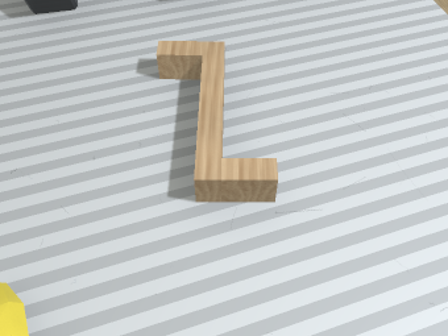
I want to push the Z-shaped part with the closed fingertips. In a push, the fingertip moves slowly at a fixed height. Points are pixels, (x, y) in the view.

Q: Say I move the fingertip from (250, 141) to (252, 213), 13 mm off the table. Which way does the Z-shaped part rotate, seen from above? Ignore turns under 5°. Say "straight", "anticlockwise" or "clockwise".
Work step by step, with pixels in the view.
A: In the view, it goes mostly down.
The center of mass is at (211, 114).
The push's line passes right of the center of mass.
Pushing down, right of the center of mass, turns it clockwise.
Answer: clockwise
